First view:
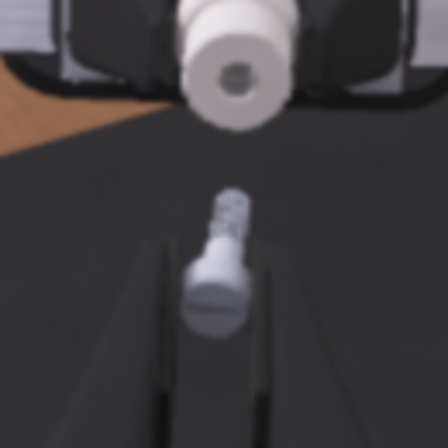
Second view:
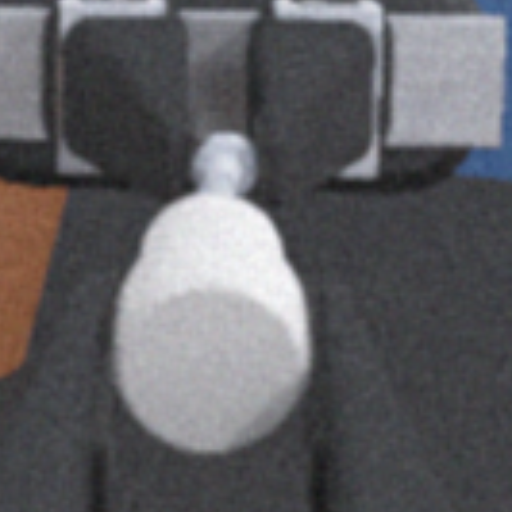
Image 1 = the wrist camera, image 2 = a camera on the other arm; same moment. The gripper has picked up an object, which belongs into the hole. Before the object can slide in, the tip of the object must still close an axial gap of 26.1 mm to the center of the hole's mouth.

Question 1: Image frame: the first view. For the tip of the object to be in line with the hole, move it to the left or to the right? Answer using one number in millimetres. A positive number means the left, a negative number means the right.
-0.3

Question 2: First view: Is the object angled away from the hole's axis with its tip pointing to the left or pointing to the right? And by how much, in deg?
Right, 5°

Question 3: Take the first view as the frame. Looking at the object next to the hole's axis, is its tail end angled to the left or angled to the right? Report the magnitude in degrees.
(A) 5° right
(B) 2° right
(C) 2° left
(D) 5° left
D
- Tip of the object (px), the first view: [233, 204]
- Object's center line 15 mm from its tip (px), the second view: [223, 172]
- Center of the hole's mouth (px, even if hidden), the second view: [211, 259]

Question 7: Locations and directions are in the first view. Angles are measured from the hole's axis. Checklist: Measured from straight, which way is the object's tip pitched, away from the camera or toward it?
The tip is pitched 6° toward the camera.
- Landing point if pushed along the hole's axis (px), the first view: [234, 113]
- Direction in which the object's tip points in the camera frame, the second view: [-0.09, 0.17, -0.98]
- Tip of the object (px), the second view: [212, 204]
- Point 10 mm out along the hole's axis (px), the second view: [211, 221]
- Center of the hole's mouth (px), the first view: [237, 81]
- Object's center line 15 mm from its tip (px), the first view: [218, 281]
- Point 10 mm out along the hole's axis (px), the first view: [236, 112]

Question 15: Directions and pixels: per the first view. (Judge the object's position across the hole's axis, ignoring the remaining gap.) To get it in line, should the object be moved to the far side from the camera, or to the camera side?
To the camera side, 4.4 mm.

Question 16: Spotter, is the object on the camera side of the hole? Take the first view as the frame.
No
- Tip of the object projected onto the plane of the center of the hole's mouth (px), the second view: [211, 300]

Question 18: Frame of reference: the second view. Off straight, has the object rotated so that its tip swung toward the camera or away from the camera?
Toward the camera

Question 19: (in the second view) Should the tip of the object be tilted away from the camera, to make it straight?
Yes
